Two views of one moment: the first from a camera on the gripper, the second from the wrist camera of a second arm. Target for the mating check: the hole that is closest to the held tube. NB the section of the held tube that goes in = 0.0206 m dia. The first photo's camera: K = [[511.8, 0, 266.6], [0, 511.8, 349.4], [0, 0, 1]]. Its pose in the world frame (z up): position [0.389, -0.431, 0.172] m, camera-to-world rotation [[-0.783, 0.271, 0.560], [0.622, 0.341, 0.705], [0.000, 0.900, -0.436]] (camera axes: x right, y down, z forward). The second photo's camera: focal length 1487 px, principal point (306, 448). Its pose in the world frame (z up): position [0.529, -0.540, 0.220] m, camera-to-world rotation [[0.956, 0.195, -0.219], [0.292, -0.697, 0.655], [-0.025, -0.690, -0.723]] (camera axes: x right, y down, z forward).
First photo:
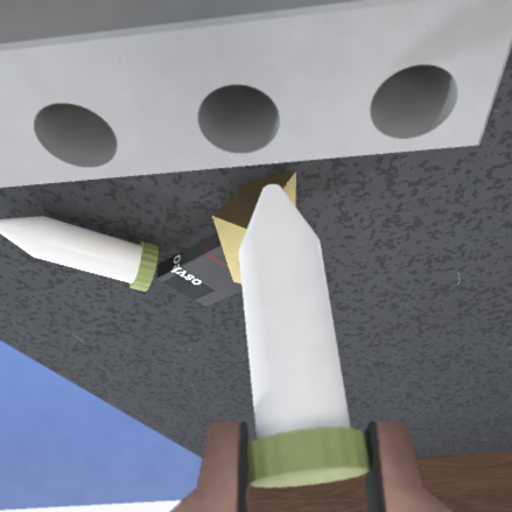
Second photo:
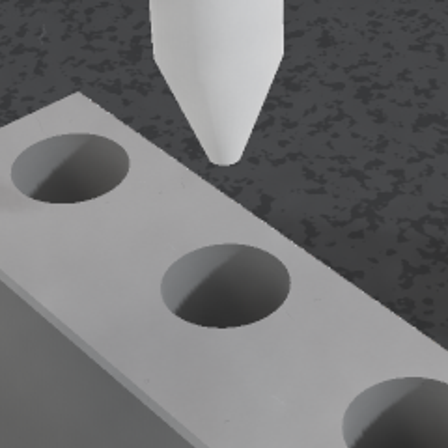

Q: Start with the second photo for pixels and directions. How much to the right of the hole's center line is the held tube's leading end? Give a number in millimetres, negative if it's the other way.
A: 2

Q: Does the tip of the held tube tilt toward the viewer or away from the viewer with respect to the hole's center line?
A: toward

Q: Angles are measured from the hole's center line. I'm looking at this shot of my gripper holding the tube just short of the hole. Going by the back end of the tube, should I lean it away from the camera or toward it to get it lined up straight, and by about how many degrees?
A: Toward the camera, 7°

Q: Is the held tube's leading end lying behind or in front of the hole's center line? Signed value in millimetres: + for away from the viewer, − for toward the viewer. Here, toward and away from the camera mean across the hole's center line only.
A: 11

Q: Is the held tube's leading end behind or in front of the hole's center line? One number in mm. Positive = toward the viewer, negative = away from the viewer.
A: -11

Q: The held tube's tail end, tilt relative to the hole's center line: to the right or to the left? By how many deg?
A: 1° right
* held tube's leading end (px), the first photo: (271, 190)
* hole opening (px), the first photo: (238, 121)
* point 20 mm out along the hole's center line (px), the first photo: (237, 177)
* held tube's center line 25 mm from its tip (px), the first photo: (282, 272)
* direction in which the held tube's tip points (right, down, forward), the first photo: [-0.10, -0.93, 0.36]
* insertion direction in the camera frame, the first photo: [0.00, -0.90, 0.44]
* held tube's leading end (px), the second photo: (224, 157)
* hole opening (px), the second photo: (225, 284)
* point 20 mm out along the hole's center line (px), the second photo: (217, 188)
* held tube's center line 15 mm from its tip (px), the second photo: (220, 72)
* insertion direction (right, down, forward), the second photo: [0.02, 0.69, 0.72]
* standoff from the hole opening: 18 mm
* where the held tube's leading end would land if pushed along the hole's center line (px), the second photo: (231, 243)
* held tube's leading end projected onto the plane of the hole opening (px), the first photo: (271, 141)

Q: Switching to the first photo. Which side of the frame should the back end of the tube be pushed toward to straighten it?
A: Left

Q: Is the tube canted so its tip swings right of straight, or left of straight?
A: Left

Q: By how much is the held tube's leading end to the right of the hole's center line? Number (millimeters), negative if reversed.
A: 9
